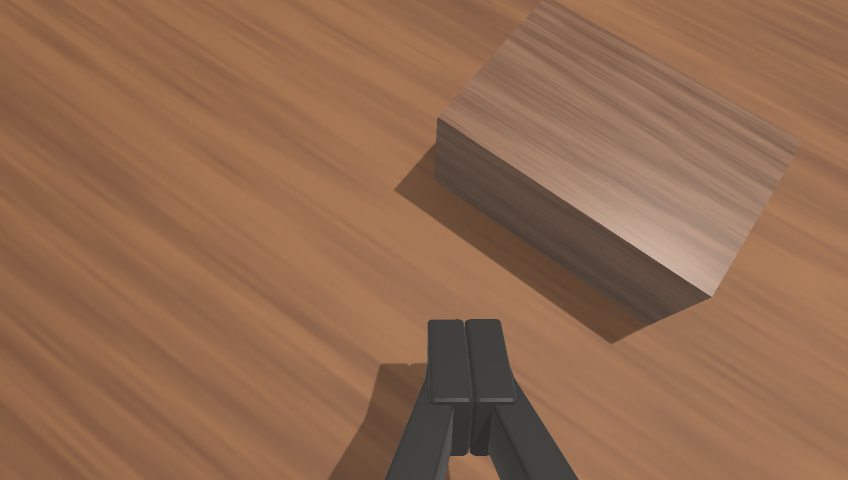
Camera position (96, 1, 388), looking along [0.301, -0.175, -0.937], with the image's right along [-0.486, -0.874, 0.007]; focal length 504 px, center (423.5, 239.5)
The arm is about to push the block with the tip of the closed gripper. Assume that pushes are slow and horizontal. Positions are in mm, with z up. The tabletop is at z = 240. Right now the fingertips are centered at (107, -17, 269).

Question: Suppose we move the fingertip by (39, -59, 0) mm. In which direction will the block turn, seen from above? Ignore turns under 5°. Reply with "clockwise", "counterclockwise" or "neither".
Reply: clockwise

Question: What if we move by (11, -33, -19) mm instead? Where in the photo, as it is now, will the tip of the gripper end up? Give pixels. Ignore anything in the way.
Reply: (537, 264)

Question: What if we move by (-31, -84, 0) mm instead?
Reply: (824, 288)

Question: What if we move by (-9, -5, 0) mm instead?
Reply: (502, 367)

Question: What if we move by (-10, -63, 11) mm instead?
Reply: (728, 242)
